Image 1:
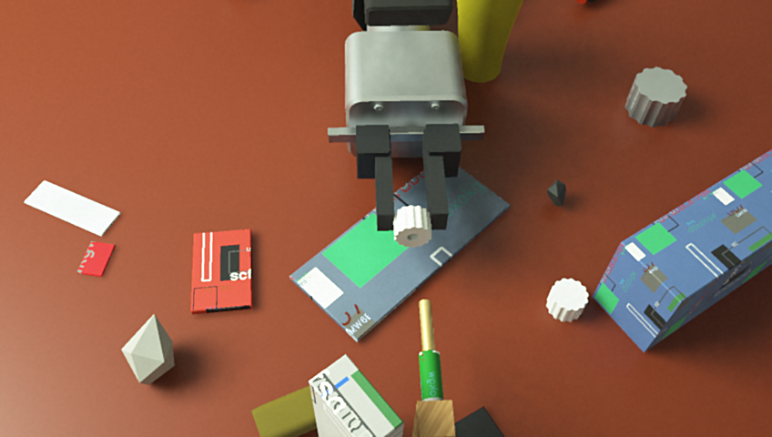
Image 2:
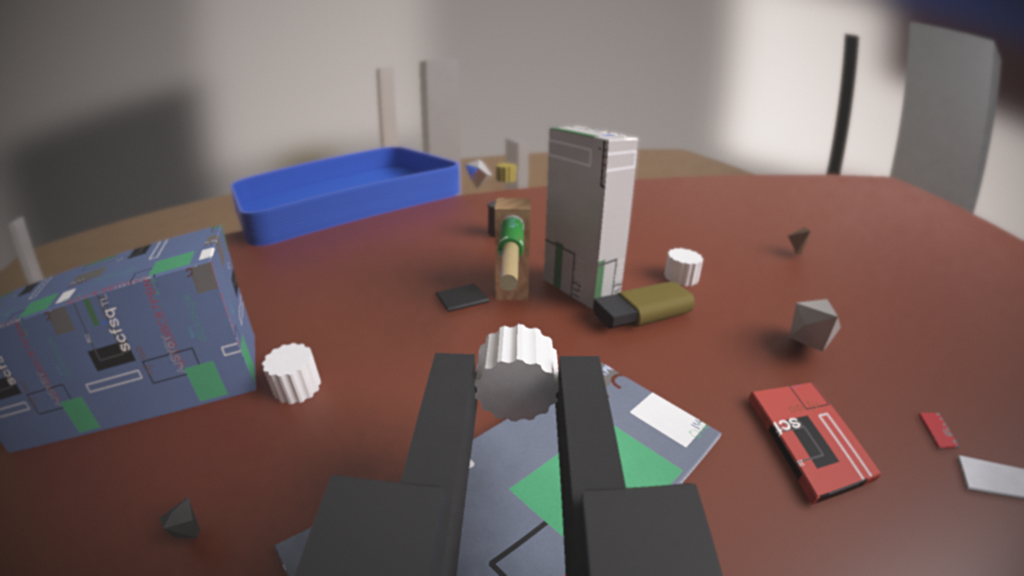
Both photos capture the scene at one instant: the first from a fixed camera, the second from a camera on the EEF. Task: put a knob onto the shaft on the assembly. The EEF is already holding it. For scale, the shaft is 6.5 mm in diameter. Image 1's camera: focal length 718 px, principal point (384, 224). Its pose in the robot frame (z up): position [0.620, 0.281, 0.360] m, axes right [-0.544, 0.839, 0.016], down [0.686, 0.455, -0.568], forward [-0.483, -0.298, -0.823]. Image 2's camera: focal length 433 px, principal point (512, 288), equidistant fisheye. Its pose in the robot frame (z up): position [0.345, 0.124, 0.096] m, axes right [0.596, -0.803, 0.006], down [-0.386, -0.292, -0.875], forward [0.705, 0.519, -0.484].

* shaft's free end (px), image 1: (425, 302)
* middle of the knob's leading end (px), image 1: (413, 237)
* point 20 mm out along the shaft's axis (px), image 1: (422, 270)
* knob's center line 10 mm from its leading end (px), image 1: (412, 222)
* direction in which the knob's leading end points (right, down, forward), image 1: [0.04, 0.82, -0.57]
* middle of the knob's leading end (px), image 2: (517, 356)
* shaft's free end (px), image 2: (508, 282)
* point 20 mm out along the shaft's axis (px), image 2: (506, 312)
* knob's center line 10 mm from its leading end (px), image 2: (516, 380)
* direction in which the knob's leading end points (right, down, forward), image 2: [0.02, -0.48, 0.88]
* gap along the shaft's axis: 41.9 mm
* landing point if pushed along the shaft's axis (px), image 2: (519, 283)
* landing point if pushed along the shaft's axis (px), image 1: (417, 303)
